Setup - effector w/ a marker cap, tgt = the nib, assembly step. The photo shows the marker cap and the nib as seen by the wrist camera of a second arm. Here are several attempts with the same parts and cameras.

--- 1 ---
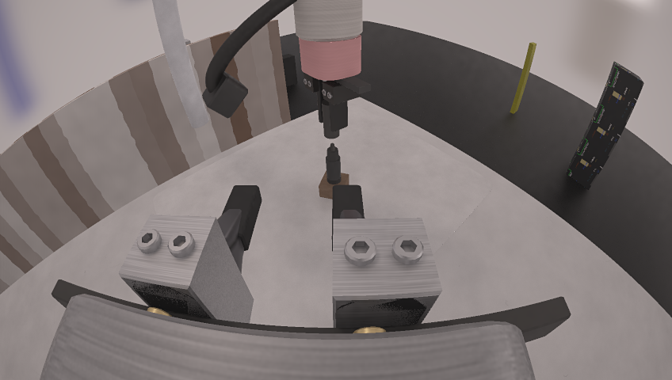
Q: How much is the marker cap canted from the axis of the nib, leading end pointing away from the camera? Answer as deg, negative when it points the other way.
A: 0
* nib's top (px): [332, 144]
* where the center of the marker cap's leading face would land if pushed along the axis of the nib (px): [332, 144]
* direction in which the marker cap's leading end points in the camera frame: [0.03, 0.71, 0.71]

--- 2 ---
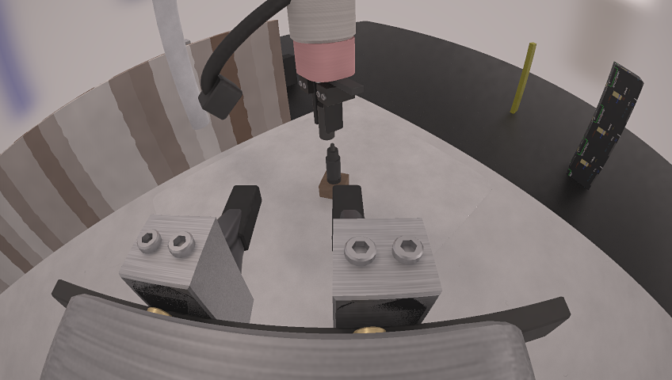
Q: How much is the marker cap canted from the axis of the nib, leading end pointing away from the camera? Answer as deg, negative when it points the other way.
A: 1
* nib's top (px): [332, 144]
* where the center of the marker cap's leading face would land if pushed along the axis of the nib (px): [327, 143]
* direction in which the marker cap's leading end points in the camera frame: [0.02, 0.70, 0.72]

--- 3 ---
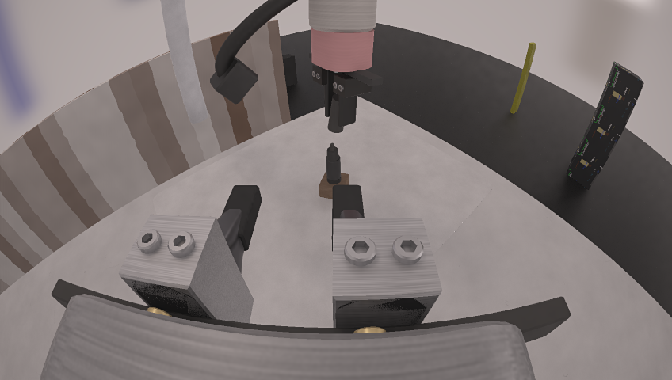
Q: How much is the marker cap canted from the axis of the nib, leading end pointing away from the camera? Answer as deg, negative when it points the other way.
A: 8
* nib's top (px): [332, 144]
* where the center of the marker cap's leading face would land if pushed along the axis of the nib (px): [336, 142]
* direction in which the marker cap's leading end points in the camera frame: [-0.14, 0.60, 0.78]

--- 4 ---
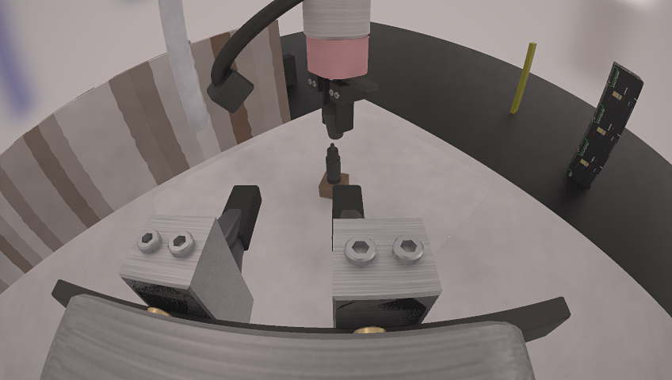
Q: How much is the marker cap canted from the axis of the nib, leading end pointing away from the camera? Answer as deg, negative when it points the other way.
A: 19
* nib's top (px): [332, 144]
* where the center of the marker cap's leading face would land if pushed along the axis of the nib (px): [336, 142]
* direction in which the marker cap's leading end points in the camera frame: [0.12, 0.44, 0.89]

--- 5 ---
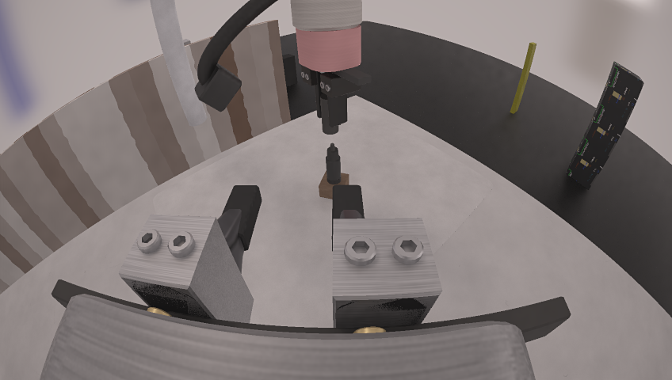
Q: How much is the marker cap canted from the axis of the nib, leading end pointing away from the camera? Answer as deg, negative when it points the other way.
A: 0
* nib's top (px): [332, 144]
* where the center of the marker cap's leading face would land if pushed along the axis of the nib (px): [331, 148]
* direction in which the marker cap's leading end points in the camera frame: [0.03, 0.70, 0.71]

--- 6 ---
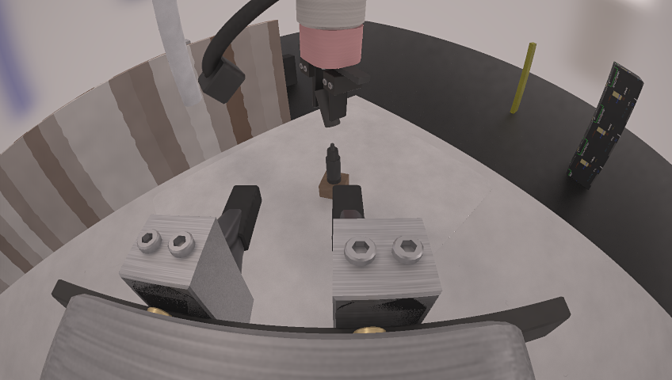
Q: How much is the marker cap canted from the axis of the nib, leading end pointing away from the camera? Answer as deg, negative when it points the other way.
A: -19
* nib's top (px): [332, 144]
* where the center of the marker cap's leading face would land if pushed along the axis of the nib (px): [333, 144]
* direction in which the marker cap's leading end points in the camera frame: [0.26, 0.87, 0.42]

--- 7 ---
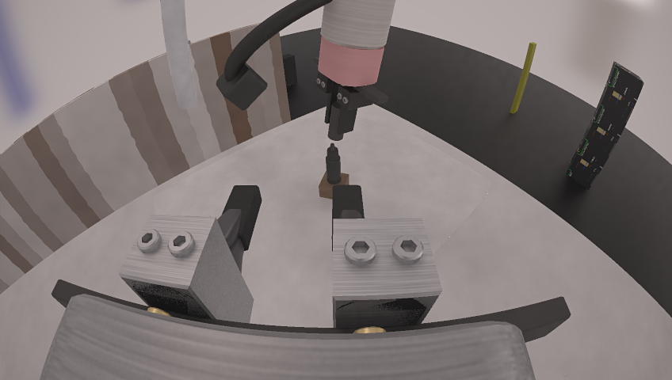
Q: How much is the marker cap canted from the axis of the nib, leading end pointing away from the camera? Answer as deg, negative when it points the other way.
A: 2
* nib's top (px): [332, 144]
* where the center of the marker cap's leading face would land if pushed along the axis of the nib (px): [335, 143]
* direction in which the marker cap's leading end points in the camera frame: [-0.13, 0.68, 0.72]

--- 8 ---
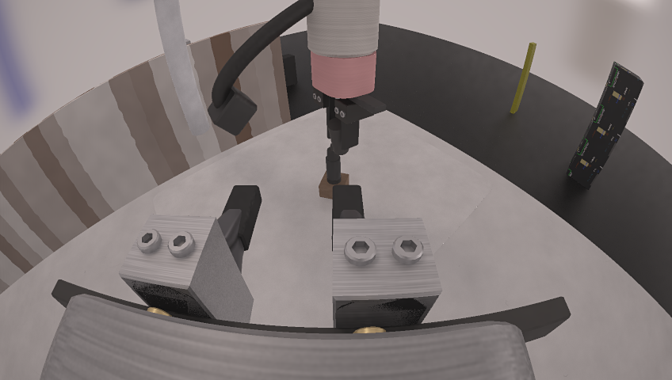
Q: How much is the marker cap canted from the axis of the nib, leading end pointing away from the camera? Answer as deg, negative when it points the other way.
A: 16
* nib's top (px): [332, 144]
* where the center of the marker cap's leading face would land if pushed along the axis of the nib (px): [341, 150]
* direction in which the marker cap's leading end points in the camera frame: [0.13, 0.48, 0.87]
